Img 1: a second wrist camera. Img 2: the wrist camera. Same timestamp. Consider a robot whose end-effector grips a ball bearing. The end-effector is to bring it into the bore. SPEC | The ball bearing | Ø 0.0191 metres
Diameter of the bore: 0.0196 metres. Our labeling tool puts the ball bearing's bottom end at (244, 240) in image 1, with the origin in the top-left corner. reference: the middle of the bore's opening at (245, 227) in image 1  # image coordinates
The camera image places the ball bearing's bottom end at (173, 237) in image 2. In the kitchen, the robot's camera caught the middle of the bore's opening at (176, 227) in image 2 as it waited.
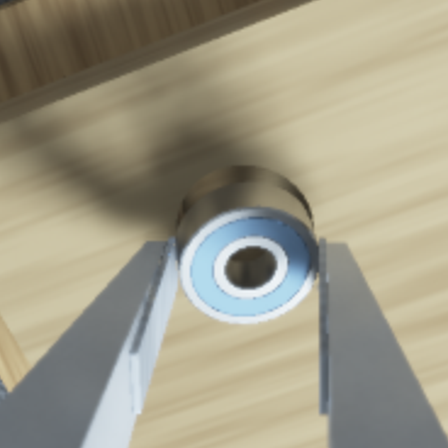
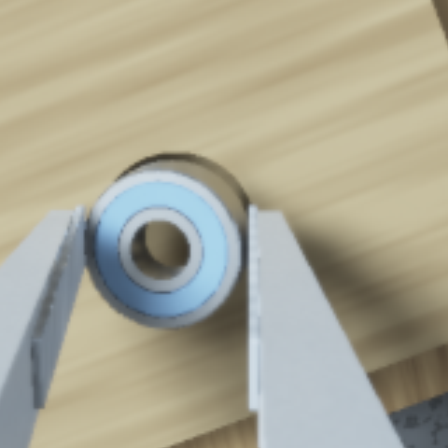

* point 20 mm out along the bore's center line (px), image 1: (235, 301)
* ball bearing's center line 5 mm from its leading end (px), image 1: (249, 261)
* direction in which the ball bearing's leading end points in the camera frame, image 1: [-0.18, -0.47, 0.86]
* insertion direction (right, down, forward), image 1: [0.00, -0.38, 0.92]
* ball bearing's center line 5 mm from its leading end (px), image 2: (163, 247)
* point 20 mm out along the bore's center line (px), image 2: (166, 286)
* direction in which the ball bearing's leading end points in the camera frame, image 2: [0.19, -0.09, 0.98]
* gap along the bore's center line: 4 mm
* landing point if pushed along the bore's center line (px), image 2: (175, 227)
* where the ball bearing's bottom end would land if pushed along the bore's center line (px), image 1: (246, 227)
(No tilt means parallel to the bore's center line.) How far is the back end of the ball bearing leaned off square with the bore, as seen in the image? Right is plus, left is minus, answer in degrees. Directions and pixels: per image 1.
12°
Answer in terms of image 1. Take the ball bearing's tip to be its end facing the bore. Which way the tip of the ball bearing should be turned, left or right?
It should be turned to the right.
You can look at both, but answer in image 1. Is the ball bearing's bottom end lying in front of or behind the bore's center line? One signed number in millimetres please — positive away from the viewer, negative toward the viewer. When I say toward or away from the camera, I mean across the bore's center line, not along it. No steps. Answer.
0
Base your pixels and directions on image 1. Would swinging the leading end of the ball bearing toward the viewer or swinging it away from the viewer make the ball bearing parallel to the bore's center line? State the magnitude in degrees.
5° away
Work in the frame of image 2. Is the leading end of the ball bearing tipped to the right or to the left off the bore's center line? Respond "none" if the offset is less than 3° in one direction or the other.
right
